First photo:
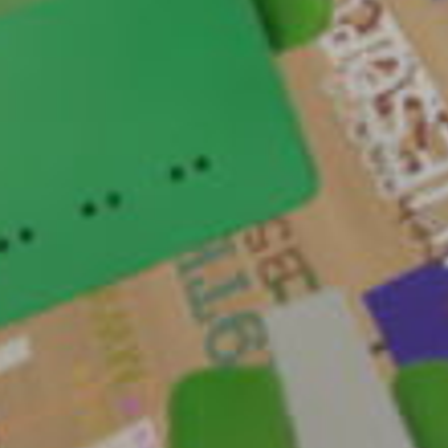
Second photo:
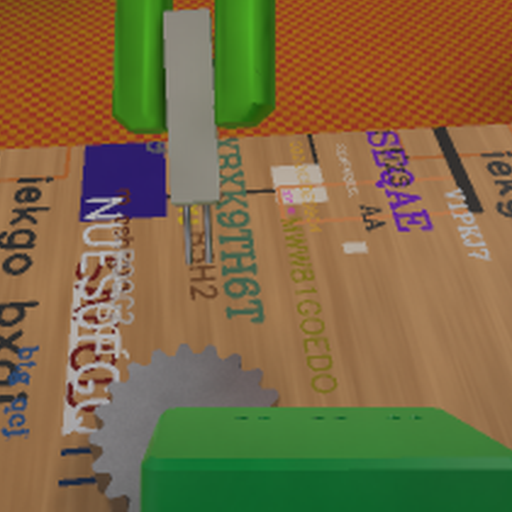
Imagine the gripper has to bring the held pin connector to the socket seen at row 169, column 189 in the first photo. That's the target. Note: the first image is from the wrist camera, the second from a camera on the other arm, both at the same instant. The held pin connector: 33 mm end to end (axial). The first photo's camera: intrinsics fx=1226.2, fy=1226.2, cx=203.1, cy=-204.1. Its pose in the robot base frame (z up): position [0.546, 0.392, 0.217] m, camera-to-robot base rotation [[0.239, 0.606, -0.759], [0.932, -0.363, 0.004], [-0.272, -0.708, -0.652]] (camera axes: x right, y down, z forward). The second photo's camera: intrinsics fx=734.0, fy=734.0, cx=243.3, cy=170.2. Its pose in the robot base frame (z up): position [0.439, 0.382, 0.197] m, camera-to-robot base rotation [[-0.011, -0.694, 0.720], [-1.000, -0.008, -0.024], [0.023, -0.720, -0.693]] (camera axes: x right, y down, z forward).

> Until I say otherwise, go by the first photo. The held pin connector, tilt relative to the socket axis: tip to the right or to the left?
Left
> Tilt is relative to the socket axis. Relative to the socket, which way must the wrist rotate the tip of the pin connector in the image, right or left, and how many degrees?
Right, 3.3 degrees
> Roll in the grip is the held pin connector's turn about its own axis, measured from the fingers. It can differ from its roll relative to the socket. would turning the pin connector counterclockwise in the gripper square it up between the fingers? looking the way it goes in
no
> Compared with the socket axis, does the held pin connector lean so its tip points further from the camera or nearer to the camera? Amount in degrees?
1.0 deg further
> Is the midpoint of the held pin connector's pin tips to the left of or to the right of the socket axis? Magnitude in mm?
7.6 mm right
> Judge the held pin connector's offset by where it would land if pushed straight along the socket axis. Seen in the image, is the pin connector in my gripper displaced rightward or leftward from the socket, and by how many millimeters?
Rightward, 7.6 mm
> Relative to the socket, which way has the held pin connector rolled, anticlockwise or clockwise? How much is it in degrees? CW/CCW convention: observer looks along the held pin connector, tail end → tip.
4.1 deg clockwise
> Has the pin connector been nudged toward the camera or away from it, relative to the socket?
Away from it
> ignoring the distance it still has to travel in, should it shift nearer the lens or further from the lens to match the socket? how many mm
nearer the lens, 3.4 mm
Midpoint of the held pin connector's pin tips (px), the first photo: [292, 277]
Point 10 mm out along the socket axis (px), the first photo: [190, 210]
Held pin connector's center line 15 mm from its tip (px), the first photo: [325, 369]
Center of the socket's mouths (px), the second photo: [252, 417]
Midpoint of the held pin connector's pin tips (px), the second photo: [199, 264]
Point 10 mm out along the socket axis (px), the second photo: [252, 329]
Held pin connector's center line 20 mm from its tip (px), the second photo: [192, 108]
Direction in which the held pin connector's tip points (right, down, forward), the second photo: [0.05, 0.99, -0.14]
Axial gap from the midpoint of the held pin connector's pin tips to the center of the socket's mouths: 17.6 mm
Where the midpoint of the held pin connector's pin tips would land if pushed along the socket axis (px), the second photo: [197, 409]
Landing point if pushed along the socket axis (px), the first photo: [274, 195]
